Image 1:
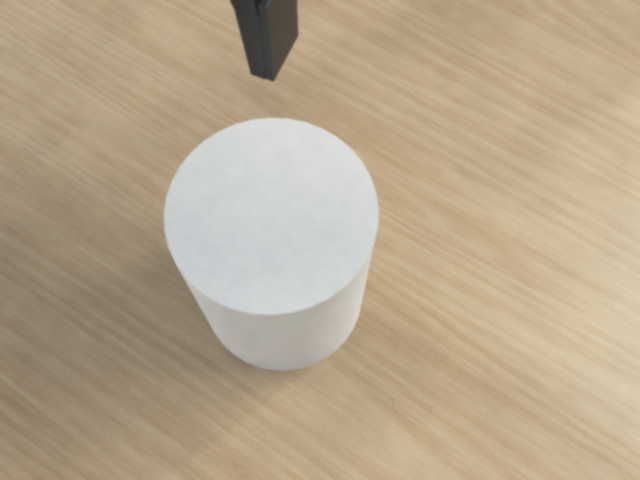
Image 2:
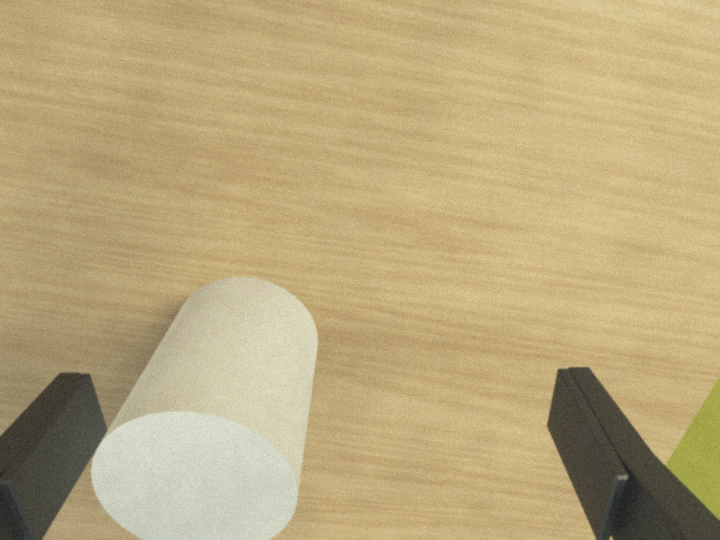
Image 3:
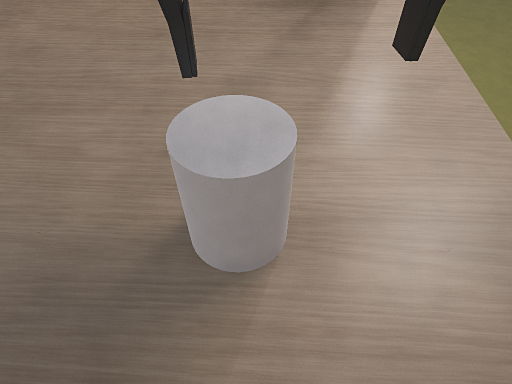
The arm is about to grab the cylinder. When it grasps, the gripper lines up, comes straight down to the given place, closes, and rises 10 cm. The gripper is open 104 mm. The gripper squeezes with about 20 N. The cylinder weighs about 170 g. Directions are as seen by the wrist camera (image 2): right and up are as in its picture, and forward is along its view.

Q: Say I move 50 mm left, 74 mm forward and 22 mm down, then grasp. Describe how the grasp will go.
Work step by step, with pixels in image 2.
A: Open fingertips: (66, 409) and (344, 406)
Their height above the table: 27 mm
Way in: clear.
The fingers overlap it by 47 mm from their tips.
Width at the pads: 56 mm
Once gripped, the pads press on it about 10° from head-on.
Weight: about 170 g
Center of mass: (226, 400), 12 mm horizontally from the middle of where it's gripped
The pads can hold that.
Answer: It's held firmly, and lifts cleanly.

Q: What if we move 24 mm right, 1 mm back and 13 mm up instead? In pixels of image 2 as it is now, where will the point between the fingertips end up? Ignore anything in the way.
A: (429, 344)

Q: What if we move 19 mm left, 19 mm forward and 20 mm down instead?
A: (258, 454)
